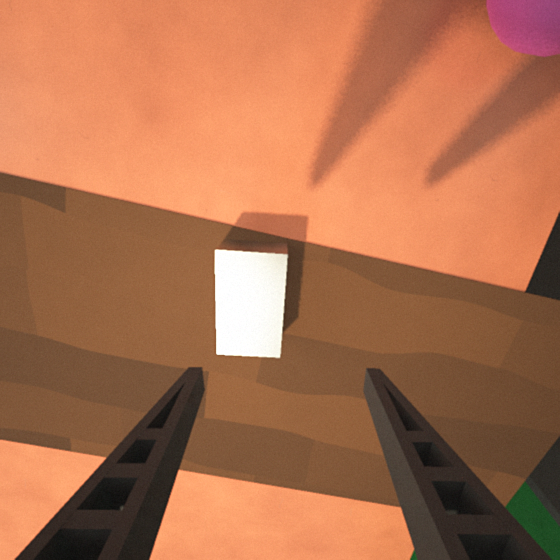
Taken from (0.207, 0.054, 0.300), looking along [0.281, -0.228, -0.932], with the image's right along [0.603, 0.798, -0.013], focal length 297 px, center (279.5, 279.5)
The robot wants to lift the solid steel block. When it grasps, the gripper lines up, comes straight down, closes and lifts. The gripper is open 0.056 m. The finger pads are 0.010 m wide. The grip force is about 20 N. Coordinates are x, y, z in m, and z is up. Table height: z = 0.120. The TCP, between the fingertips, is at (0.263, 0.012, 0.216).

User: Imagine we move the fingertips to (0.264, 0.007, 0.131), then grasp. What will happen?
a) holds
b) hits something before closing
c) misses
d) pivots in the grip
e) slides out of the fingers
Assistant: b

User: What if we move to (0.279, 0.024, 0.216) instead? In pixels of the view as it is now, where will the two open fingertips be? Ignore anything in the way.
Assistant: (258, 391) and (416, 392)

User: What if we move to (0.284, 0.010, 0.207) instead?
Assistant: (241, 400) and (382, 401)

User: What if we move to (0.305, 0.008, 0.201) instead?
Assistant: (270, 423) and (399, 424)

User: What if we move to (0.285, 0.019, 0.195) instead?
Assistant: (263, 371) and (394, 372)

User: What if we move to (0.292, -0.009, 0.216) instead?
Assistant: (212, 452) and (355, 454)

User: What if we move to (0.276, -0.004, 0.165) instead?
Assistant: (221, 345) and (326, 346)

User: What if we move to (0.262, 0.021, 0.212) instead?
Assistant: (223, 356) and (382, 357)
